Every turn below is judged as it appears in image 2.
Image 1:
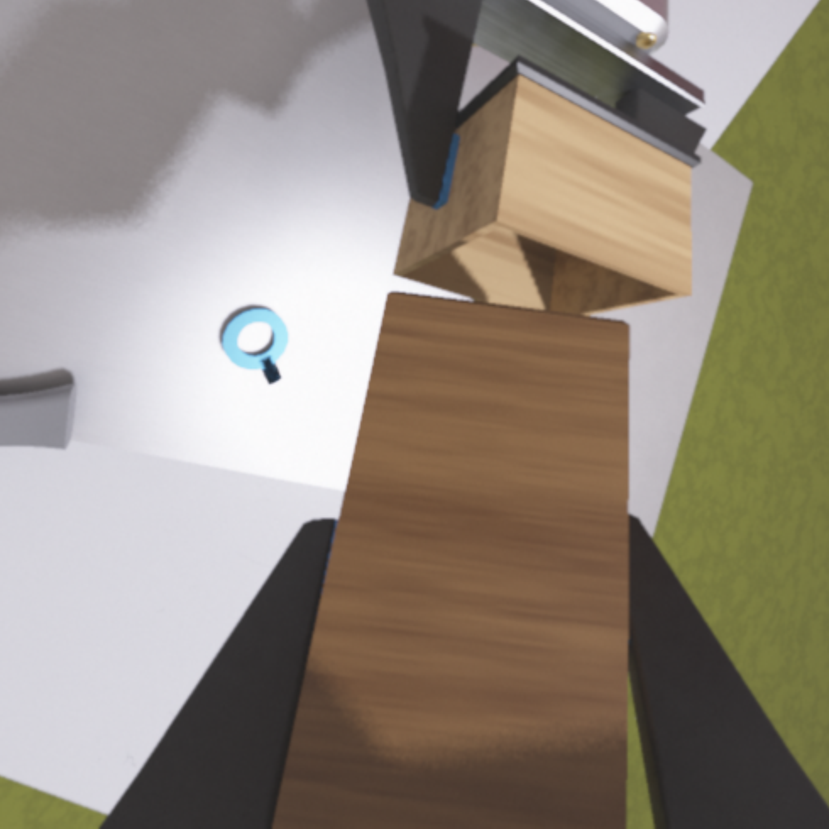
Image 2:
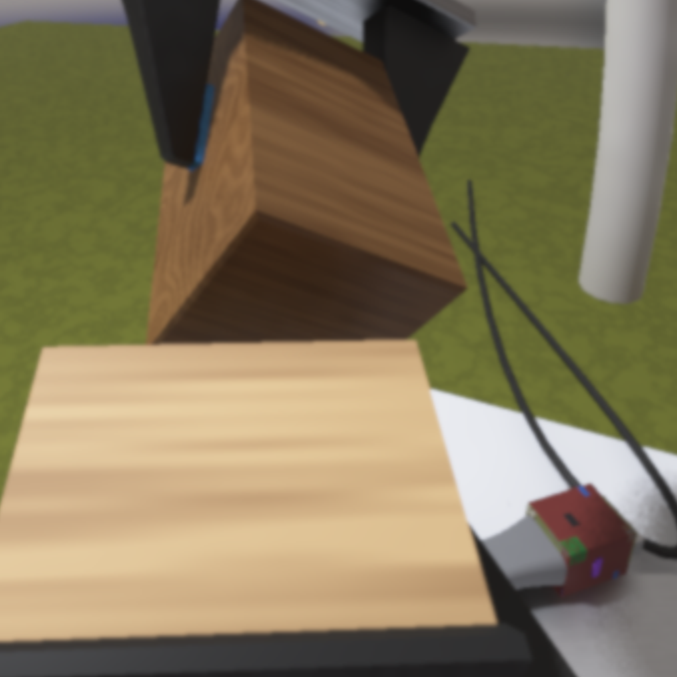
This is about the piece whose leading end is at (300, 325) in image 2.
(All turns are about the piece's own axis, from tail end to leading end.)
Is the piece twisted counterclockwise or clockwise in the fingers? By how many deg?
counterclockwise, 1.7°
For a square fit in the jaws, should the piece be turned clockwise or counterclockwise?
clockwise
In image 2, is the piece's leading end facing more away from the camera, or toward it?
toward
